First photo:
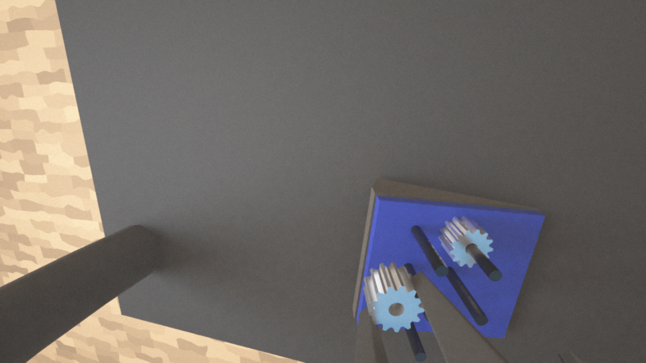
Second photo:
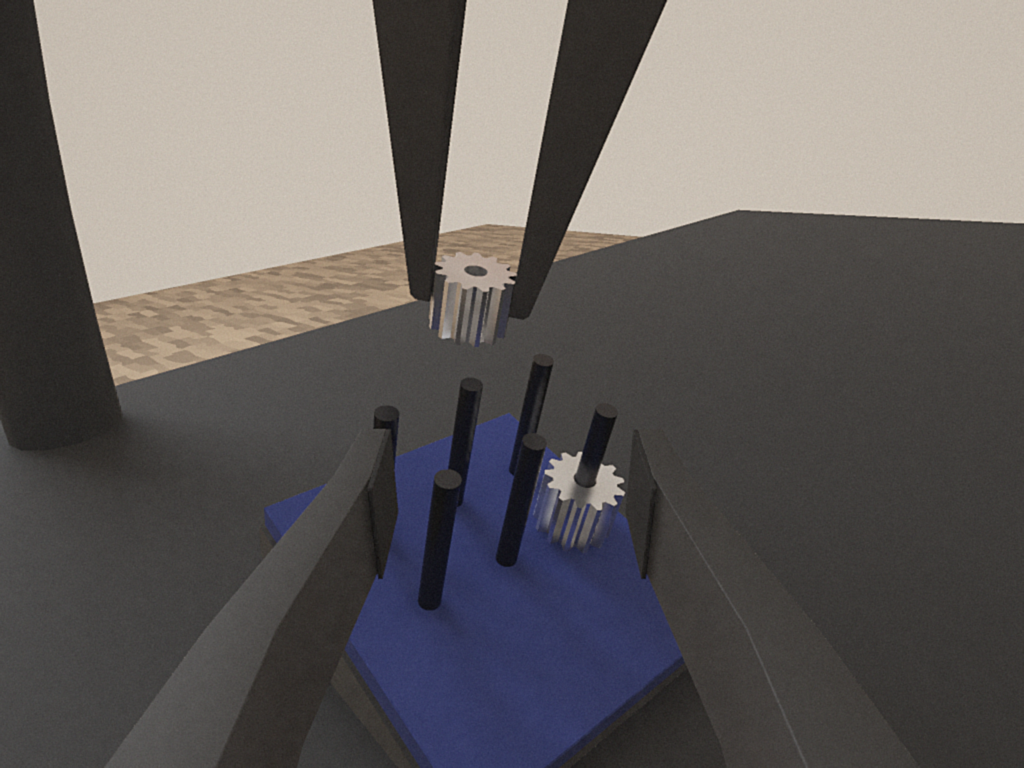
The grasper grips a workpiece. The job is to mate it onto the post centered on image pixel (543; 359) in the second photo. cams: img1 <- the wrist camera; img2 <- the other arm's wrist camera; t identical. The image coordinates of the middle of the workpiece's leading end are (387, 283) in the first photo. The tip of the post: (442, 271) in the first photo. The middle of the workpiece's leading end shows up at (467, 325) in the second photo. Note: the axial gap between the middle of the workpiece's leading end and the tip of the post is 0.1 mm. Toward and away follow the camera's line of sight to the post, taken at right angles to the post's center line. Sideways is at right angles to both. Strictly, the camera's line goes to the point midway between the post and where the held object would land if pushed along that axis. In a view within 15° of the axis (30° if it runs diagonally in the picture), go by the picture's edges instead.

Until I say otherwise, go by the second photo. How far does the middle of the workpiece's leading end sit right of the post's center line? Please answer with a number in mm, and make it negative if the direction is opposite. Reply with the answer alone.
-27
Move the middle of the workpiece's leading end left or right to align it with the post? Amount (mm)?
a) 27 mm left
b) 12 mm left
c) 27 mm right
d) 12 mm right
c
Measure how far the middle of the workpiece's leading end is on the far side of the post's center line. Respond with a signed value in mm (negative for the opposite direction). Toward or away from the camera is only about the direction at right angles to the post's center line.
+13
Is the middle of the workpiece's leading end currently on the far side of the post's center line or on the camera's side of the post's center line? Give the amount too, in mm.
13 mm to the far side
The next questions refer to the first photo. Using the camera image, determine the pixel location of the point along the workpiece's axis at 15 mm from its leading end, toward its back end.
(393, 301)
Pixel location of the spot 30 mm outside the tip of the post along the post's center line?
(465, 308)
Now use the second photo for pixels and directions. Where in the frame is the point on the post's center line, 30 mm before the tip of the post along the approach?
(562, 279)
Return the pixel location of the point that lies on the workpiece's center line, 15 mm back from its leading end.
(473, 287)
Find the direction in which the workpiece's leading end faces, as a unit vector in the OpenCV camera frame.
[-0.16, 0.80, 0.58]
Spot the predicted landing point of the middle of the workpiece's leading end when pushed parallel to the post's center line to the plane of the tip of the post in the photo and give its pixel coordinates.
(467, 325)
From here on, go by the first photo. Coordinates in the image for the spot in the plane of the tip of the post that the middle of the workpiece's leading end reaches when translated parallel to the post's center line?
(387, 283)
